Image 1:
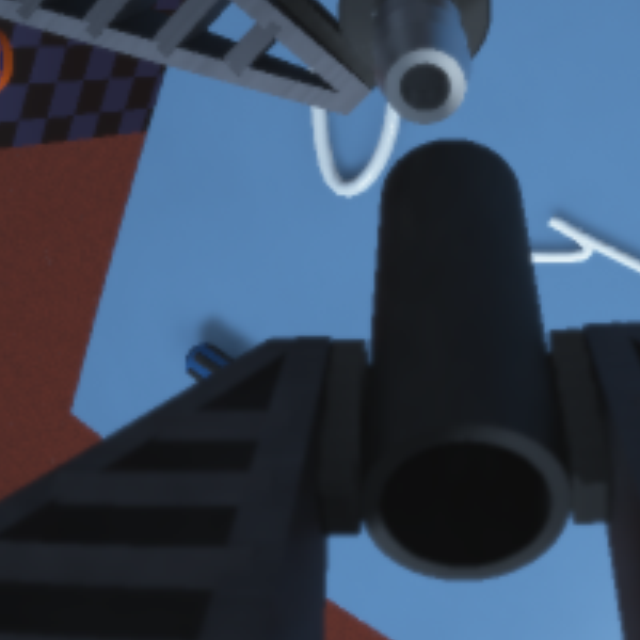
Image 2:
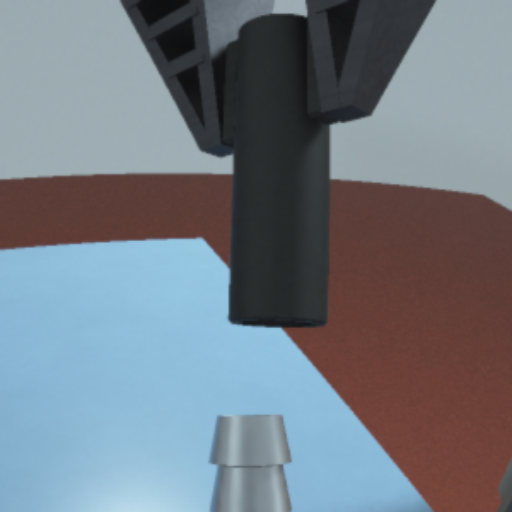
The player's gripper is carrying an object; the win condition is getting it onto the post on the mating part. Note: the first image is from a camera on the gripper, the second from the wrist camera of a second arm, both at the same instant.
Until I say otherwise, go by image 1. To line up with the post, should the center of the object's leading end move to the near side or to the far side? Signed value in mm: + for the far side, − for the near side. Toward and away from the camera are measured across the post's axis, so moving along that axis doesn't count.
-6.6
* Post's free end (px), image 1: (425, 87)
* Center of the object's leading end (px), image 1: (451, 201)
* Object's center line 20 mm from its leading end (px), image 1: (456, 325)
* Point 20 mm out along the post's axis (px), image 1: (438, 179)
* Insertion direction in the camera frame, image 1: [-0.09, -0.33, 0.94]
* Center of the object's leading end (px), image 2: (277, 324)
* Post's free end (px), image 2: (249, 415)
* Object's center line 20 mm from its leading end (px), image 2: (281, 169)
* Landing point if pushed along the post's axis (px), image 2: (278, 413)
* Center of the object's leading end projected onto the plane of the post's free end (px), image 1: (442, 149)
